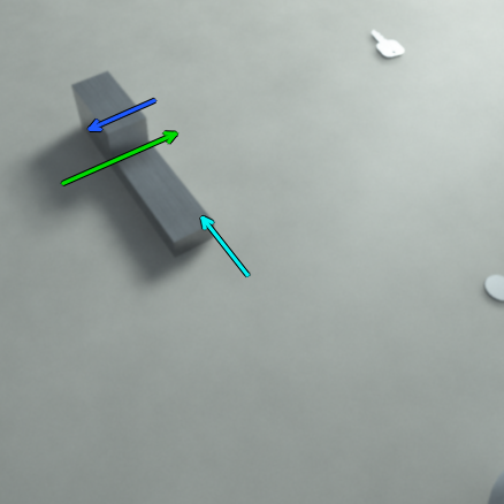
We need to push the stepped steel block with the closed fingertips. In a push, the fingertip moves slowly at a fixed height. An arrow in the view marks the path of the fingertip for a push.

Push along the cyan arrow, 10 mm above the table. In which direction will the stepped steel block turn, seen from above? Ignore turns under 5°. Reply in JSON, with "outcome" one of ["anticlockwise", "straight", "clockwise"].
{"outcome": "straight"}
